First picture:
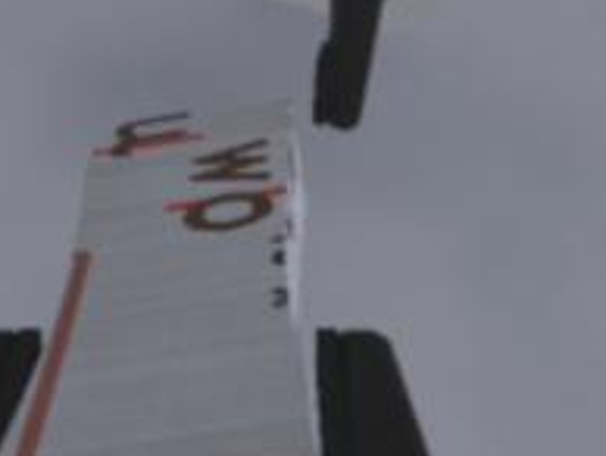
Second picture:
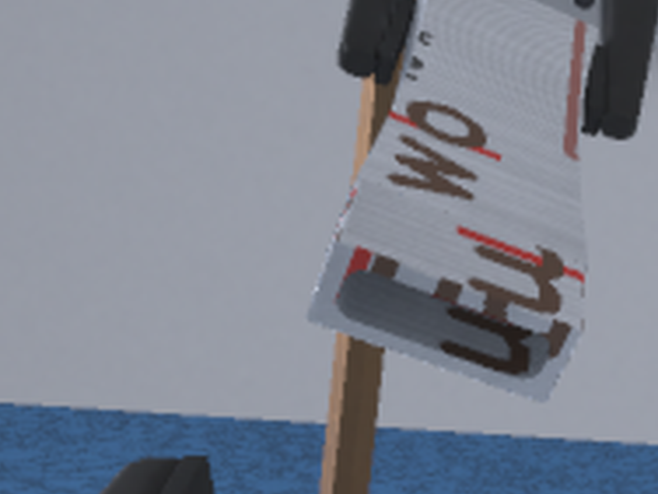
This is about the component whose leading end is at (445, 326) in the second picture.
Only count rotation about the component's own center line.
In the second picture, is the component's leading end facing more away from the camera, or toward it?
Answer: toward
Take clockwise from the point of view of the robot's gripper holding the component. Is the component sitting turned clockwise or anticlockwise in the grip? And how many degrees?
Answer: 10° anticlockwise
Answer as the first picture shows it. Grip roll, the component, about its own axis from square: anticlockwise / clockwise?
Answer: anticlockwise
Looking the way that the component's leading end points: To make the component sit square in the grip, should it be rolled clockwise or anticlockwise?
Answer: clockwise
